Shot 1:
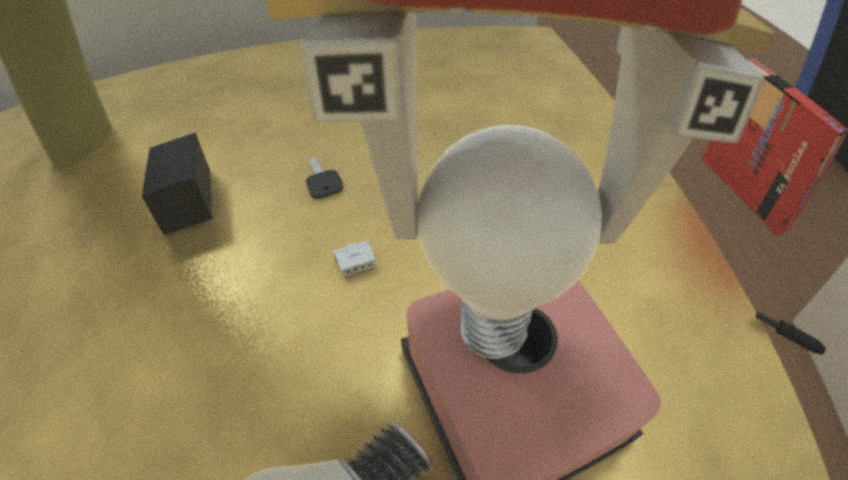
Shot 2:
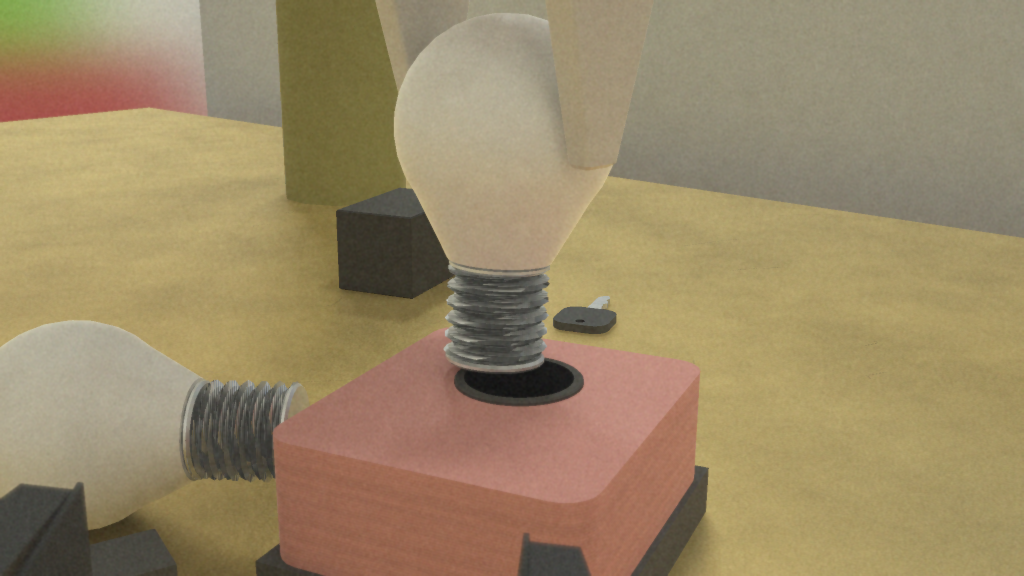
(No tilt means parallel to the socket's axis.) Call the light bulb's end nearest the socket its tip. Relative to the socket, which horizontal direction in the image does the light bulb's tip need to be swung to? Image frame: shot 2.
Right
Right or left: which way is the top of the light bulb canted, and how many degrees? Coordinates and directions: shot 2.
Right, 2.7 degrees
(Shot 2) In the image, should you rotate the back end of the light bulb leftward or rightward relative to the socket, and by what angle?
Leftward, 2.7°
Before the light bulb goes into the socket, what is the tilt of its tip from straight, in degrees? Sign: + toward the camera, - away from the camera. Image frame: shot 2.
+3.6°
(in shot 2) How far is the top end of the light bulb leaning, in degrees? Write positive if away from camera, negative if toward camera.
+3.6°
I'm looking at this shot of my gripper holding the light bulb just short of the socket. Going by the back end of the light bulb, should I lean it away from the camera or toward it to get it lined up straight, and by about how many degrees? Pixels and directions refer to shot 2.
Toward the camera, 3.6°
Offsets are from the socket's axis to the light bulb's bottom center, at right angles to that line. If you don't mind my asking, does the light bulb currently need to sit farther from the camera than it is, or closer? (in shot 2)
closer
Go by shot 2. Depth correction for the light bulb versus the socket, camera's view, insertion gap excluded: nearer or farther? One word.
nearer
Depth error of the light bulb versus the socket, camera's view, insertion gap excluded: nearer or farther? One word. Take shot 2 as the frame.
farther
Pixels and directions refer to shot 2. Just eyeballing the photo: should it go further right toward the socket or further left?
It should go further right.
